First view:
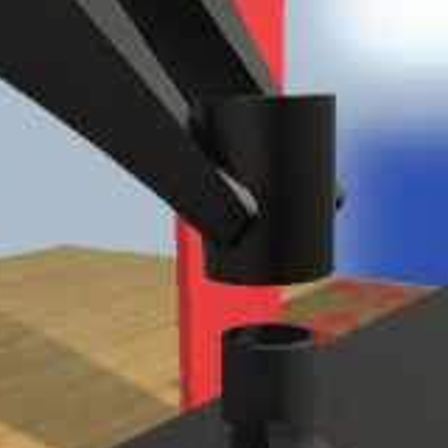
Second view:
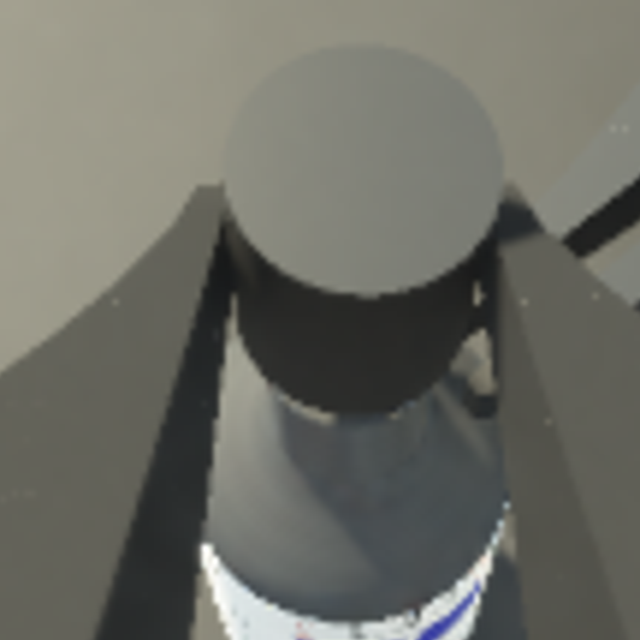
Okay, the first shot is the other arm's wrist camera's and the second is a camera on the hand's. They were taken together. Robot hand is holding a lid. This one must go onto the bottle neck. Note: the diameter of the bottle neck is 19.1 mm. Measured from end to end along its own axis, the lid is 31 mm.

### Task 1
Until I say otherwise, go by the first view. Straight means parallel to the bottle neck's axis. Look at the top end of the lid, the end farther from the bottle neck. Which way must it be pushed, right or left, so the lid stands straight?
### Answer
Right
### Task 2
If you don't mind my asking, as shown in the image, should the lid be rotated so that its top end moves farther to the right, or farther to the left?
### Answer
Its top end should move 2° farther to the right.
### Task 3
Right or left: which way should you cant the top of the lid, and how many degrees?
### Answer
Right, 2 degrees
